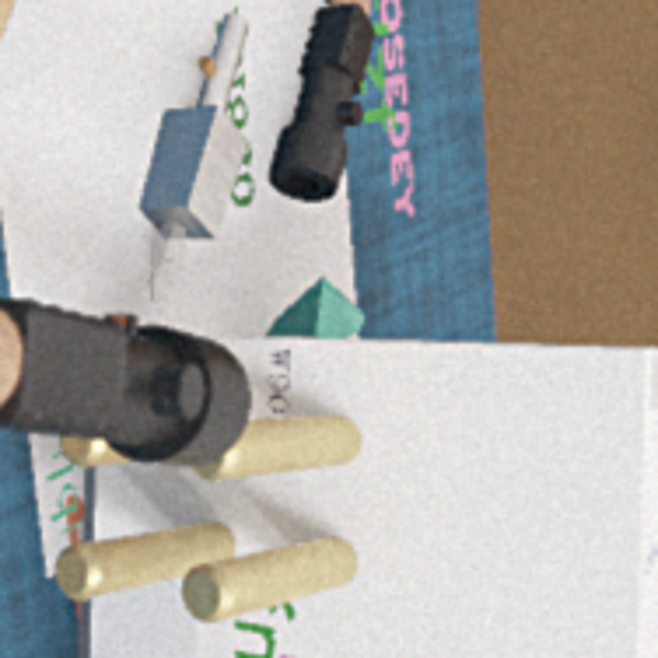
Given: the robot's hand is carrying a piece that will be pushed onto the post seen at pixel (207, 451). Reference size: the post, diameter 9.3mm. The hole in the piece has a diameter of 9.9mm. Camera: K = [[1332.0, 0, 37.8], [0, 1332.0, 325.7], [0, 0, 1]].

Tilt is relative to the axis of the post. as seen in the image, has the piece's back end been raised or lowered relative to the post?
it's been raised.
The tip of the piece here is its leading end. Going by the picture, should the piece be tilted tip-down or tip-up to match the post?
tip-up
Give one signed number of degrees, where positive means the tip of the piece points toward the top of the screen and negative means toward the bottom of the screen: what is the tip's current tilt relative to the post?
-5.5
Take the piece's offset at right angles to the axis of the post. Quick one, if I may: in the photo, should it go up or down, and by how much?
Down, 7.7 mm
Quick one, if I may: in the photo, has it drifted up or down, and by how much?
Up, 7.7 mm
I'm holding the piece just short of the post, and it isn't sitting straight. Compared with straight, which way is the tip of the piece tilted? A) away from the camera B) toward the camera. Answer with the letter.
A
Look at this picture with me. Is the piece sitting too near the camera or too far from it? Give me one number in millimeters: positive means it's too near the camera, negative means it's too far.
+2.1 mm
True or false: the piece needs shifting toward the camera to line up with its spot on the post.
False
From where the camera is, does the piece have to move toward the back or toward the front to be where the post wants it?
back
